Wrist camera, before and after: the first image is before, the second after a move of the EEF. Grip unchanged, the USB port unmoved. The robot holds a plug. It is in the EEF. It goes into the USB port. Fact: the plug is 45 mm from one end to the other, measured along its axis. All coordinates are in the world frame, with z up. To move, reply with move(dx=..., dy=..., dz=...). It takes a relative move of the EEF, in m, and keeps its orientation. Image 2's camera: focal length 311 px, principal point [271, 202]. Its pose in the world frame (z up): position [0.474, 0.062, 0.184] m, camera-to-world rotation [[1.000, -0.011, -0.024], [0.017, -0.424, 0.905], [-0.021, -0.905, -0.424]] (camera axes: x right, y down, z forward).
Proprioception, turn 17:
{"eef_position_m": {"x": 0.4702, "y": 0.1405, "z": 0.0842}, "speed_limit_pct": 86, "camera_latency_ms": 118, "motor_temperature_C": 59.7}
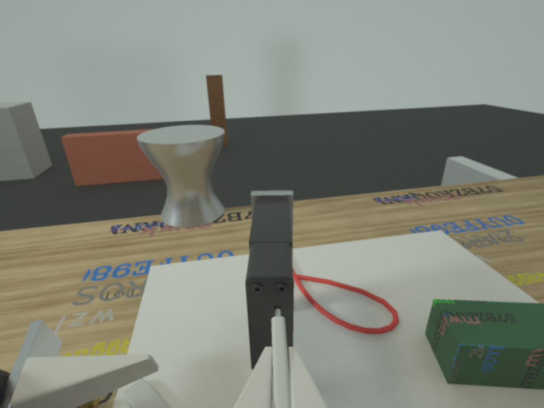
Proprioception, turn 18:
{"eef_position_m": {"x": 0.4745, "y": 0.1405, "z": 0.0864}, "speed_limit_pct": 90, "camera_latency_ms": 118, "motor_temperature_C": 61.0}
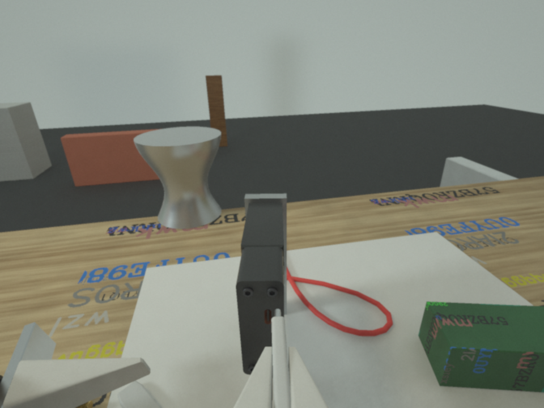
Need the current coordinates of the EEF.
{"x": 0.4745, "y": 0.1405, "z": 0.0864}

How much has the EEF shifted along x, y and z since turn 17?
{"x": 0.0043, "y": 0.0000, "z": 0.0022}
